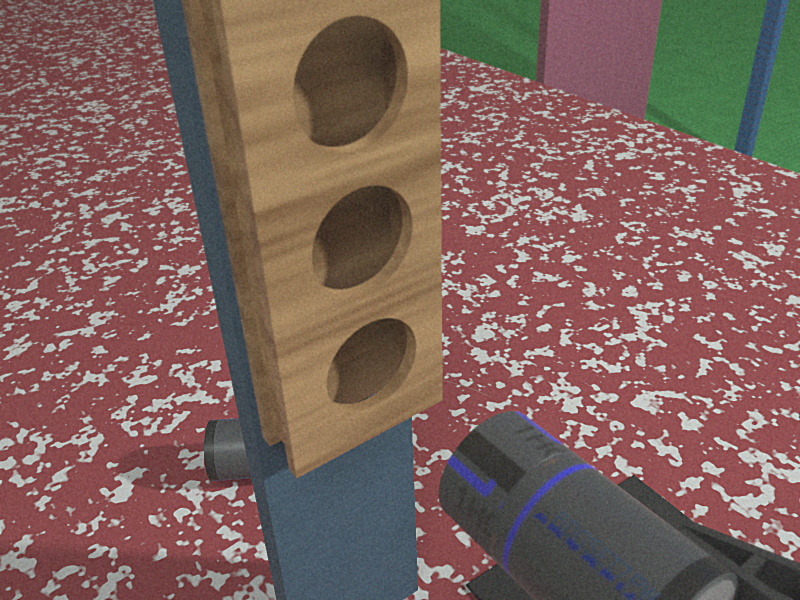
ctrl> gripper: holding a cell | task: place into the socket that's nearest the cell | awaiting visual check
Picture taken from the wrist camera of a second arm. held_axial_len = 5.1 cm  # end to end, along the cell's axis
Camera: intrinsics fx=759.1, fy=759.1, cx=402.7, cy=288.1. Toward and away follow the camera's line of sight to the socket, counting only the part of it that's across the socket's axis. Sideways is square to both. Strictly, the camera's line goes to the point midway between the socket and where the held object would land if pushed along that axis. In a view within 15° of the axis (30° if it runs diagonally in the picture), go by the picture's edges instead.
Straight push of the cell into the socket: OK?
Yes. It's lined up and straight, so guide it straight in.
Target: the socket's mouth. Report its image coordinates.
(373, 366)
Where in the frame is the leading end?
(485, 463)
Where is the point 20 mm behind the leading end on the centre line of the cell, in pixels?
(555, 524)
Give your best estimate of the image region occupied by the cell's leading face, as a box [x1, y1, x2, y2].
[437, 410, 530, 515]
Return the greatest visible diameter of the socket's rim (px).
109
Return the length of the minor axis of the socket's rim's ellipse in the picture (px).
71
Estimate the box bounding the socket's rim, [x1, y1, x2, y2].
[326, 318, 416, 412]
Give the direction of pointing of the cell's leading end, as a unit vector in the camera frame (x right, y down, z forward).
[-0.59, -0.42, 0.69]
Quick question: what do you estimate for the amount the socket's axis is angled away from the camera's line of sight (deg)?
49
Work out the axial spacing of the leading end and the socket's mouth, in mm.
41.4
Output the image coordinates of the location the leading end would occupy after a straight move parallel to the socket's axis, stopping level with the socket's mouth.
(373, 365)
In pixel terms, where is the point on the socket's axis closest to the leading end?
(484, 464)
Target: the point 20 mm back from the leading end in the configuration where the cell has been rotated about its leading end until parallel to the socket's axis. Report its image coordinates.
(555, 525)
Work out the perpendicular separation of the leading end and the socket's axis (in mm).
0.3
